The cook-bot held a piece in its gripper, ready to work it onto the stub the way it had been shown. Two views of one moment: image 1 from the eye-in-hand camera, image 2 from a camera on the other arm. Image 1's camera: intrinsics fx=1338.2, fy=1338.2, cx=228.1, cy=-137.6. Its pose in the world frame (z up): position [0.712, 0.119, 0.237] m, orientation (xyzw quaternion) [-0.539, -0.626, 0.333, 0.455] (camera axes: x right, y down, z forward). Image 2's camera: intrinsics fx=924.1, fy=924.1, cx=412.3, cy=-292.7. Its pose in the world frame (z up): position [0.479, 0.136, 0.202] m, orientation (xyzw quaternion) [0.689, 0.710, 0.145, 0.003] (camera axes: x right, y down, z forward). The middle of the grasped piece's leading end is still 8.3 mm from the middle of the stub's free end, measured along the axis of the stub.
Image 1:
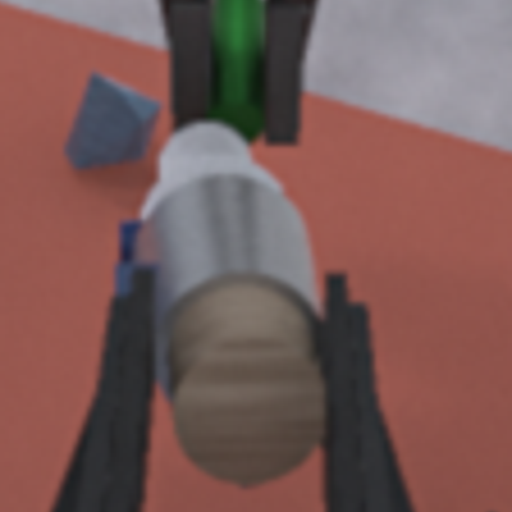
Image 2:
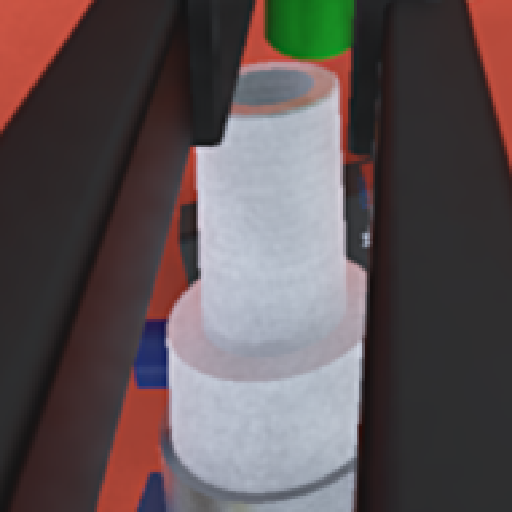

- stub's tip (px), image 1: [235, 125]
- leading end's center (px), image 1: [205, 167]
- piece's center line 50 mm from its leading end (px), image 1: [234, 325]
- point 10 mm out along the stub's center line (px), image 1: [234, 166]
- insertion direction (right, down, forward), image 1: [0.02, -0.45, 0.89]
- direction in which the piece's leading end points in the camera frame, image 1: [-0.09, -0.15, 0.98]
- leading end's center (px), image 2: [267, 86]
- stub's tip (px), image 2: [312, 29]
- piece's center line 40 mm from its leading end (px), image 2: [281, 487]
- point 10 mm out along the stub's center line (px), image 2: [308, 114]
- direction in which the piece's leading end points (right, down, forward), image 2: [-0.04, -1.00, 0.02]
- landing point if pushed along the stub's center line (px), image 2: [269, 15]
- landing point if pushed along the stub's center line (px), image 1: [207, 133]

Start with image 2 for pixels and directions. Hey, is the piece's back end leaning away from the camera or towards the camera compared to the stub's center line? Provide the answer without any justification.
towards

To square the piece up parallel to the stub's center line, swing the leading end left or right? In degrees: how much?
right, 4°

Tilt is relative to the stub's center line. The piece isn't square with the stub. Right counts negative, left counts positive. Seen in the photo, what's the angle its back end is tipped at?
-4°

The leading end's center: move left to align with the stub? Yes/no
no

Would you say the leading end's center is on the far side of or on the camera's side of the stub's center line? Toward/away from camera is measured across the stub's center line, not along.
far side
